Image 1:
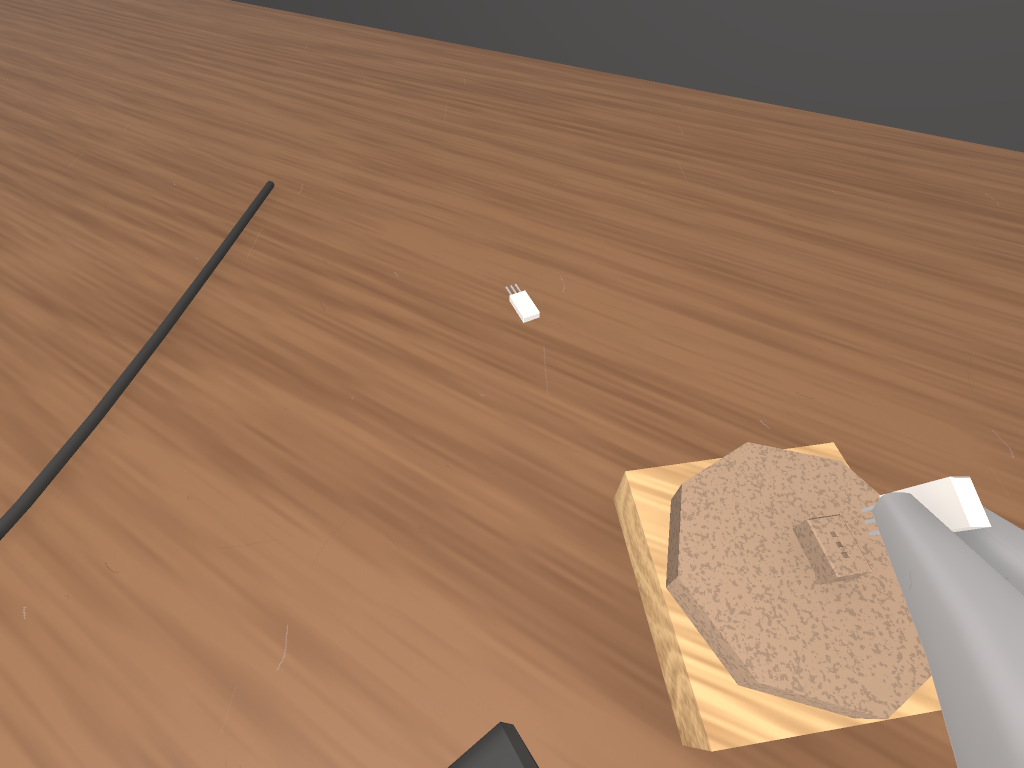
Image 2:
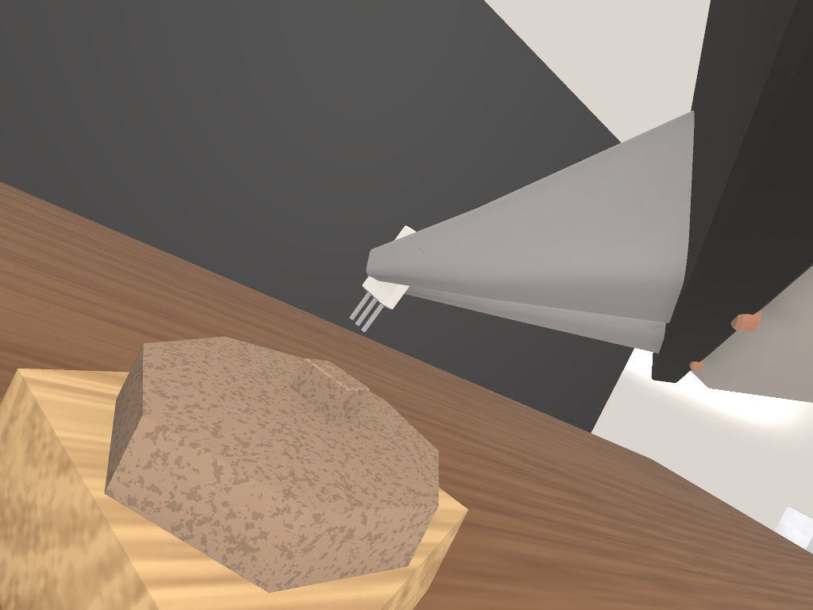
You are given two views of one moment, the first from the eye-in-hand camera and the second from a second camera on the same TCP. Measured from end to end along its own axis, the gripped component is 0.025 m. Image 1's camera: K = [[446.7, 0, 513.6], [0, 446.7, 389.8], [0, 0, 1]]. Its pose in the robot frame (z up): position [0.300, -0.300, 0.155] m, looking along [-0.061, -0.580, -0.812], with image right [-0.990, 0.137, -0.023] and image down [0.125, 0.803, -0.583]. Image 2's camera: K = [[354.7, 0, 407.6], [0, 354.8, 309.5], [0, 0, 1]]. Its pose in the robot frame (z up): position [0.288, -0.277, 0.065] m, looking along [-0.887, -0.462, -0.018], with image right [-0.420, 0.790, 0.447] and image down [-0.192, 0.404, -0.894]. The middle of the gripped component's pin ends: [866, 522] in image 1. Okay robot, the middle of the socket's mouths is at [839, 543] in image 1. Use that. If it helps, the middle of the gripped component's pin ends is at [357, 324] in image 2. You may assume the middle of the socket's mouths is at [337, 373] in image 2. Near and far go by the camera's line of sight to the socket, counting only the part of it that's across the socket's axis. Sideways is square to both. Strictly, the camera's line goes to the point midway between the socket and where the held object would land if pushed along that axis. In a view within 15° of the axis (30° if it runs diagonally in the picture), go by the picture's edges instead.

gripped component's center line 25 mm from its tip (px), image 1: [971, 500]
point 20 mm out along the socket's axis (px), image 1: [894, 514]
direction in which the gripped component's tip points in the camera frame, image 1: [0.00, 0.42, 0.91]
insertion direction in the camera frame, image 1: [0.02, 0.58, 0.81]
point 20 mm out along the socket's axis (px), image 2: [376, 295]
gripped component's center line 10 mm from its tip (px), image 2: [382, 290]
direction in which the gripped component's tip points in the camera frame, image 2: [-0.59, 0.80, 0.11]
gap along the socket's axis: 12 mm
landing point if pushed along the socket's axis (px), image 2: [334, 370]
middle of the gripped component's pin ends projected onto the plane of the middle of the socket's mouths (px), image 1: [836, 538]
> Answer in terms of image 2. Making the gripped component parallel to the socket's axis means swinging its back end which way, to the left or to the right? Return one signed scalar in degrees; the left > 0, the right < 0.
9.4
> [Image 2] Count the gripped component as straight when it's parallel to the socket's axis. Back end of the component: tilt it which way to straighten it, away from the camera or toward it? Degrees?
Away from the camera, 6.2°
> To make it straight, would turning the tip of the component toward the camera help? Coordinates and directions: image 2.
Yes
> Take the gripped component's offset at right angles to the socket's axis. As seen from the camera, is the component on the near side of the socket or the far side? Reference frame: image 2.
far
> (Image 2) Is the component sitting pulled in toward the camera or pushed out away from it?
Pushed out away from the camera, 1 mm.
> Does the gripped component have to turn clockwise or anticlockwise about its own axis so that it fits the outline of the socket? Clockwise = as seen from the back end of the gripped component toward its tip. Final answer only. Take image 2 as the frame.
anticlockwise
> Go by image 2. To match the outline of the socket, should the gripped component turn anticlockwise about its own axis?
yes
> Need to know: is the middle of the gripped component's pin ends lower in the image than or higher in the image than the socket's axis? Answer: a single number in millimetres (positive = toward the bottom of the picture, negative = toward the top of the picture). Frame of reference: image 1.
-1
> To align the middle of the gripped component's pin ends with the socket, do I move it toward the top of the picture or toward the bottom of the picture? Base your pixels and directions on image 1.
down
